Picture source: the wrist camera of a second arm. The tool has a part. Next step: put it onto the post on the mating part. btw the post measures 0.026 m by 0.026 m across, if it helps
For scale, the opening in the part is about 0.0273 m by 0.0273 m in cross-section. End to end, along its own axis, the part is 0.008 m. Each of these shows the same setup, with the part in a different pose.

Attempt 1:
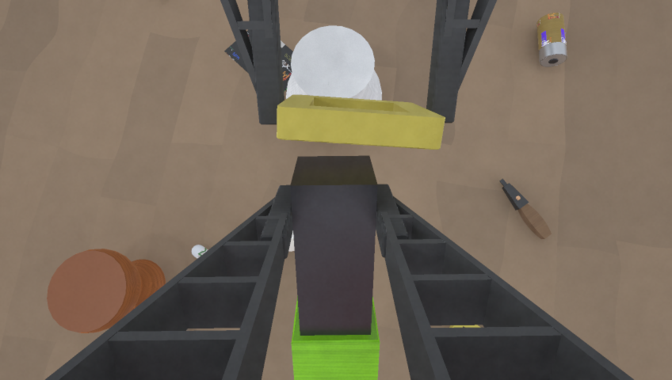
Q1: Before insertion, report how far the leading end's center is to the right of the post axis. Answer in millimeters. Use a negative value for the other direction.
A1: +6.6

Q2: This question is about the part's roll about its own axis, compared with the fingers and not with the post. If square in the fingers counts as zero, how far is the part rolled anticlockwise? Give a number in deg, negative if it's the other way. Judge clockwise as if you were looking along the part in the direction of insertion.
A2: 0

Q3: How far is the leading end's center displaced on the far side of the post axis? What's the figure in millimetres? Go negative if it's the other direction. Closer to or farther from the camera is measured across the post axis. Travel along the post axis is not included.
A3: -0.6

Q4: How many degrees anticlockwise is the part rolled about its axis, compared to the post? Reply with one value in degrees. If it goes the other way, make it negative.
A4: 0

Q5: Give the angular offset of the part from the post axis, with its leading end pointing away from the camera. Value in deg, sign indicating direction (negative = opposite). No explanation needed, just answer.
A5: -6

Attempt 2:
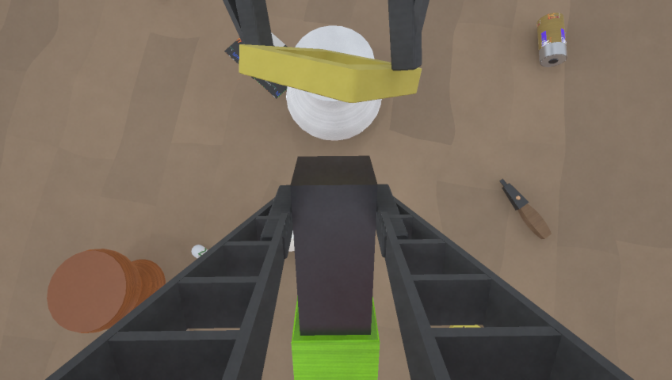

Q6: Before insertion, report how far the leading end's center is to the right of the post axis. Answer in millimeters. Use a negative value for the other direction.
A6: -0.3

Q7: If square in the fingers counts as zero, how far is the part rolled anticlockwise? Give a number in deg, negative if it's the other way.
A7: -7

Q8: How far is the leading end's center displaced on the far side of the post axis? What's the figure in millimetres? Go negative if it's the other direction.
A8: +10.8

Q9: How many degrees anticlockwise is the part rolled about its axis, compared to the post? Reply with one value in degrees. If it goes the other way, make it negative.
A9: -36

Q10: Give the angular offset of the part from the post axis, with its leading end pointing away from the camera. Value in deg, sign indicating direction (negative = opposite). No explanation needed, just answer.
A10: 0

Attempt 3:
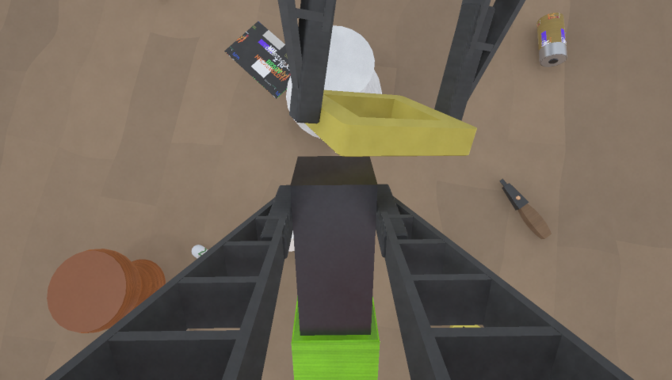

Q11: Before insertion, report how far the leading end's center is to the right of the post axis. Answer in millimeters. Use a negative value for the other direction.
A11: +13.1

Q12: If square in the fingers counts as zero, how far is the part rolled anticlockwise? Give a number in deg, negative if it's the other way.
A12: 0

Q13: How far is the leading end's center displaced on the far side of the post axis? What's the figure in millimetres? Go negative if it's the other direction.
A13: +2.5

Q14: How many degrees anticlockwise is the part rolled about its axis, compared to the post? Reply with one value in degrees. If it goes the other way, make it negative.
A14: +22

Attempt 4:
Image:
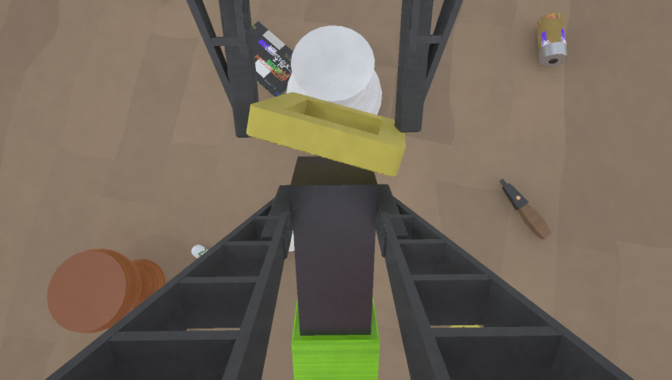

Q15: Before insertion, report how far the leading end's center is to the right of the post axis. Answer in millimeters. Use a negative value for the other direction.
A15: -0.3

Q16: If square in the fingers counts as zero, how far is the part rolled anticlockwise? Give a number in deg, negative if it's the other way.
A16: -15

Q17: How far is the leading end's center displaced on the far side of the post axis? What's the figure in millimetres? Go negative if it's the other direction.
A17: +2.0

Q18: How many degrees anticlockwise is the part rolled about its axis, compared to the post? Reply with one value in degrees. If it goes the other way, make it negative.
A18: -11

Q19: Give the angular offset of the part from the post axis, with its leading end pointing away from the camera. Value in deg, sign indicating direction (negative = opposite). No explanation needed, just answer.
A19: -3

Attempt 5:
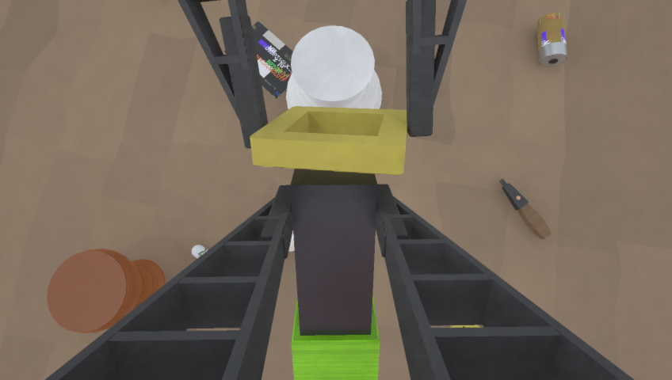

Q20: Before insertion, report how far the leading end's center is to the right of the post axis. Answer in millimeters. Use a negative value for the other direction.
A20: +1.6

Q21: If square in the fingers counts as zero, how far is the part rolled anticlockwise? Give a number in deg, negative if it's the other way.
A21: -8

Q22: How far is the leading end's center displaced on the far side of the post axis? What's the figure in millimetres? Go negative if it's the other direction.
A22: +2.3

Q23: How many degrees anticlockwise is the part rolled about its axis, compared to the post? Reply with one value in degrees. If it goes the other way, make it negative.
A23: -12

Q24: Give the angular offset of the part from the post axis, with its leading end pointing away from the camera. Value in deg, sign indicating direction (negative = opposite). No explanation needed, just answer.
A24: 0

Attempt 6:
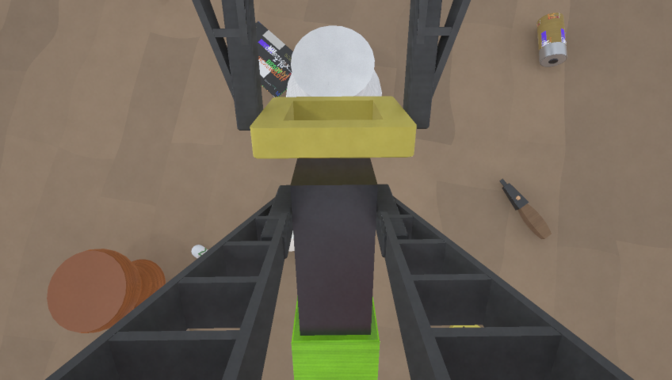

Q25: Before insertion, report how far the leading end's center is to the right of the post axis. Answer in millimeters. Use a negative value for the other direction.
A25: 0.0

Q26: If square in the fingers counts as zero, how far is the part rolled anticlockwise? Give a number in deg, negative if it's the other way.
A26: 0

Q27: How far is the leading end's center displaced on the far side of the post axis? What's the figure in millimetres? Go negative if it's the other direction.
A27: 0.0

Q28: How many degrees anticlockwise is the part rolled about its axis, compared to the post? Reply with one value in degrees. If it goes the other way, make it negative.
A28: 0

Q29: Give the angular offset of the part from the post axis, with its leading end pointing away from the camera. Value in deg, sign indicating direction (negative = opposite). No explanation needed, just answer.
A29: 0
